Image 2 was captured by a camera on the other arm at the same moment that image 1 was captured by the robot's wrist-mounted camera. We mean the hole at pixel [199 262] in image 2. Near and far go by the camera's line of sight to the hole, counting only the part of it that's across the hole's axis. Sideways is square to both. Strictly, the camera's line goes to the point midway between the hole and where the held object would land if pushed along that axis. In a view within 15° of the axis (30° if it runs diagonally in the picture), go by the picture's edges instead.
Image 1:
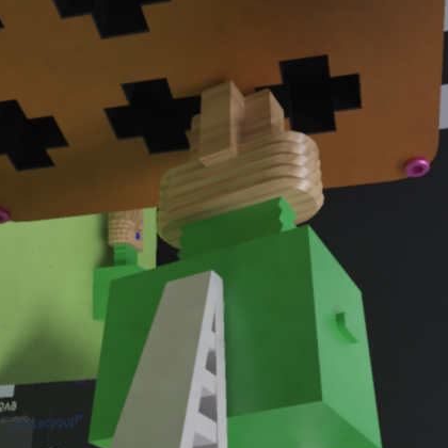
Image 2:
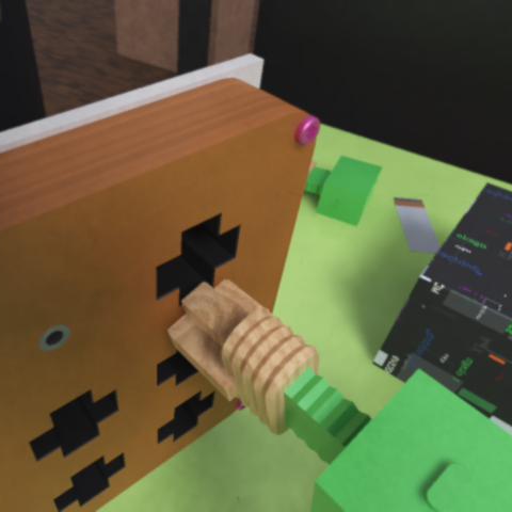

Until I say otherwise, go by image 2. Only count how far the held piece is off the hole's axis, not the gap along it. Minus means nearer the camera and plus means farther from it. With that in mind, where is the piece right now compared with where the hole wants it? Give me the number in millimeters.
+15.1 mm
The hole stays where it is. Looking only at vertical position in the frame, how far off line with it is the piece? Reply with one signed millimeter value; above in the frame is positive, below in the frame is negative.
-8.6 mm
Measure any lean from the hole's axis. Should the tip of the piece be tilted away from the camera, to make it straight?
Yes
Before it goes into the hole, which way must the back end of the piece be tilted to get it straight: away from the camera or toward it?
The back end must be tilted 2° toward the camera.
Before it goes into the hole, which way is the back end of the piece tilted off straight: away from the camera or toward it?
The back end is tilted 2° away from the camera.
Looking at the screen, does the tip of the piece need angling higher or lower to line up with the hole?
Higher
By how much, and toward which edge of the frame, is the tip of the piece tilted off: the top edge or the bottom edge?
3° toward the bottom edge
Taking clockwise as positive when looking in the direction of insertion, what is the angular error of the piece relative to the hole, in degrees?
-17°
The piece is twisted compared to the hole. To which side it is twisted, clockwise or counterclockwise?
Counterclockwise
